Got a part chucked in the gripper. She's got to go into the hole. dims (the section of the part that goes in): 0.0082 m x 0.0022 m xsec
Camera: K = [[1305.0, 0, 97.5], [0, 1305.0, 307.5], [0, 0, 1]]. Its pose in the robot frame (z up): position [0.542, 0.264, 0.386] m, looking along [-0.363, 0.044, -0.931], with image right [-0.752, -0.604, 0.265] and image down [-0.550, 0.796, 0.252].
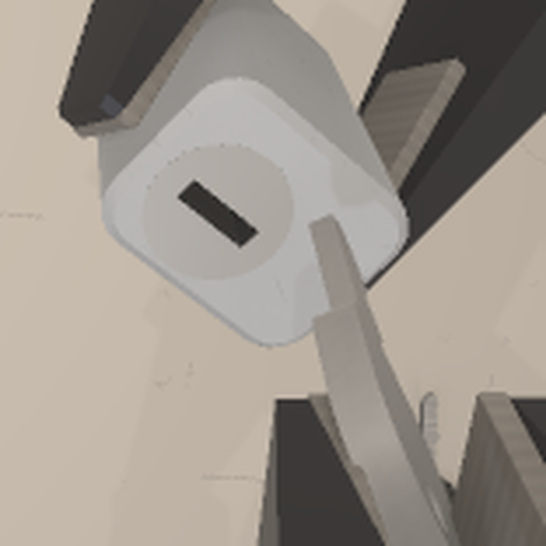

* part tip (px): [333, 239]
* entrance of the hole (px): [217, 214]
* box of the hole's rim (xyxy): [175, 178, 259, 248]
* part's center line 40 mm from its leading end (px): [417, 530]
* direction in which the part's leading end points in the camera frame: [0.02, -0.52, 0.86]
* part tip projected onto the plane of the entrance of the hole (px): [325, 217]
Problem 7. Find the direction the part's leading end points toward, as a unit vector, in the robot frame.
[-0.04, -0.38, -0.92]
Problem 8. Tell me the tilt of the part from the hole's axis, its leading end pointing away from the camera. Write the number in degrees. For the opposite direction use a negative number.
1.5
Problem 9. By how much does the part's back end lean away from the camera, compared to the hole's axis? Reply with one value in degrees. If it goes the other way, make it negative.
-1.5
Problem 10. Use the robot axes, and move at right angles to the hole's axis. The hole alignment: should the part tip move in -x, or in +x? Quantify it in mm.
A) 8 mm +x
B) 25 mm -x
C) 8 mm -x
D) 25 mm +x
A
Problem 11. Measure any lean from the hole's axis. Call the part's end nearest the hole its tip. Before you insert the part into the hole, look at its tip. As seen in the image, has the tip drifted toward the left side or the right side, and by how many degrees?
The right side, 2.2 degrees
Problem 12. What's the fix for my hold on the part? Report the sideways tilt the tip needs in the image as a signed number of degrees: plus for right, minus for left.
-2.2°
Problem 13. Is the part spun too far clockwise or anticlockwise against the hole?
clockwise
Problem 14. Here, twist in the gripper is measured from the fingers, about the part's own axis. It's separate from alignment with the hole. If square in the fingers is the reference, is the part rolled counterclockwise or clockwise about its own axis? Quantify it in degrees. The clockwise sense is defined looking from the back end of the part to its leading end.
counterclockwise, 29.0 degrees
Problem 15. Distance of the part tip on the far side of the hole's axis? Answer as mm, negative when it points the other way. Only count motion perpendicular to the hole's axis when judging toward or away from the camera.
4
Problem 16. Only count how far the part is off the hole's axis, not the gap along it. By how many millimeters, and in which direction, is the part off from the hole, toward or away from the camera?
4 mm away from the camera
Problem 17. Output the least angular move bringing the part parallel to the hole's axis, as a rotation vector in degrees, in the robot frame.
[1, -2, 1]
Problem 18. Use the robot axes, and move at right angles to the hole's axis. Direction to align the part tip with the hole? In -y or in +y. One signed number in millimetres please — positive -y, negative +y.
-6
